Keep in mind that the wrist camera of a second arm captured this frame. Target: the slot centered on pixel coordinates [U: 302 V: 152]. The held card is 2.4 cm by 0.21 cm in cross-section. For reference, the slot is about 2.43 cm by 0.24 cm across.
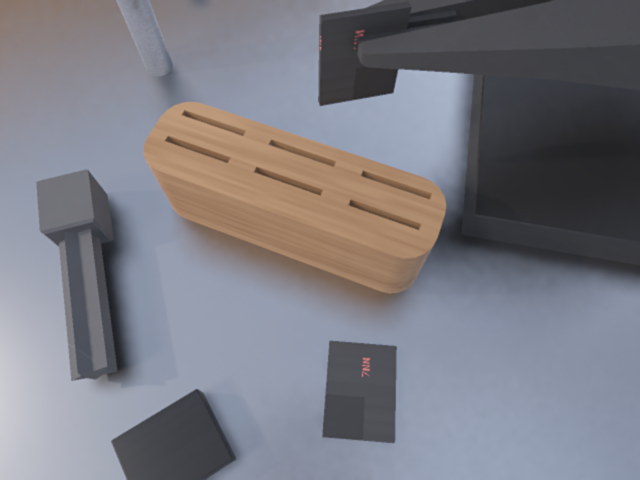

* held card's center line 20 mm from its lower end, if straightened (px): [361, 48]
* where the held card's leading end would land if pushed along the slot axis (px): [352, 135]
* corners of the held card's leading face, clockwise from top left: [318, 101], [391, 88], [393, 93], [319, 106]
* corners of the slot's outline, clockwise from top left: [271, 139], [336, 161], [333, 166], [268, 144]
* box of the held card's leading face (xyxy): [318, 88, 393, 106]
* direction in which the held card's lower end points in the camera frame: [-0.02, 0.44, 0.90]
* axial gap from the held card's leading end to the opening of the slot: 20 mm
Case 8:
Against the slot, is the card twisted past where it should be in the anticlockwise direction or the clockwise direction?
anticlockwise
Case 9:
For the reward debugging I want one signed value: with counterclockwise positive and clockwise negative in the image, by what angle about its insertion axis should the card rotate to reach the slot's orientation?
-35°
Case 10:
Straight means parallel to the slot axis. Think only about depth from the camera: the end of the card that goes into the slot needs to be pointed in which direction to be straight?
Away from the camera
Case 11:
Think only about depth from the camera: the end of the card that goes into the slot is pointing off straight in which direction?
Toward the camera
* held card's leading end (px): [356, 97]
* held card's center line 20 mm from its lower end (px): [361, 47]
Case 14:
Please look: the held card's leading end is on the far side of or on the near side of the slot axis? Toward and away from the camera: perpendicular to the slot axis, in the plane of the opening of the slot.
far side
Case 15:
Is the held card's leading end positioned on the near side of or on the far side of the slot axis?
far side
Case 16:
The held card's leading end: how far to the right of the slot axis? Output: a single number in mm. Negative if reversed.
17
